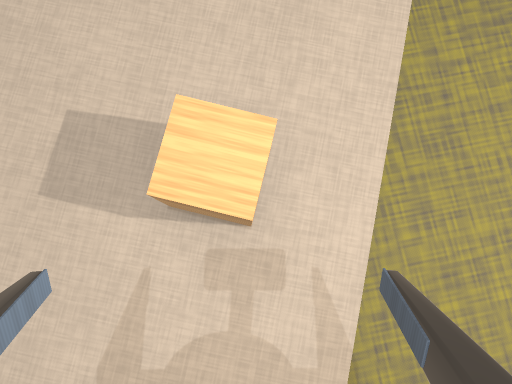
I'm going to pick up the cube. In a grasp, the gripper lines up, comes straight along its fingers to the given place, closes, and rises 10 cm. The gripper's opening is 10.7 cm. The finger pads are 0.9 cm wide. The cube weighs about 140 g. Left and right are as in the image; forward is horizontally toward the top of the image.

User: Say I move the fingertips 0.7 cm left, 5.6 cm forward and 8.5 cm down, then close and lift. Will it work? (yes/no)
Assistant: yes

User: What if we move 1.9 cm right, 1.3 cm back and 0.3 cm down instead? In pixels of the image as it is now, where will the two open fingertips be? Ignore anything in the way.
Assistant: (111, 318) and (436, 316)

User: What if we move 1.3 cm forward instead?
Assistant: (53, 238) and (378, 237)

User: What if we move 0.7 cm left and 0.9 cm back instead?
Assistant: (25, 310) and (360, 308)

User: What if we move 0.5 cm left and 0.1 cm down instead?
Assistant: (35, 279) and (363, 278)

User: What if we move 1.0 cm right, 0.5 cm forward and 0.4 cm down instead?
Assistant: (86, 264) and (403, 263)

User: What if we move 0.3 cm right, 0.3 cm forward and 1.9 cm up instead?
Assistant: (26, 274) and (415, 273)
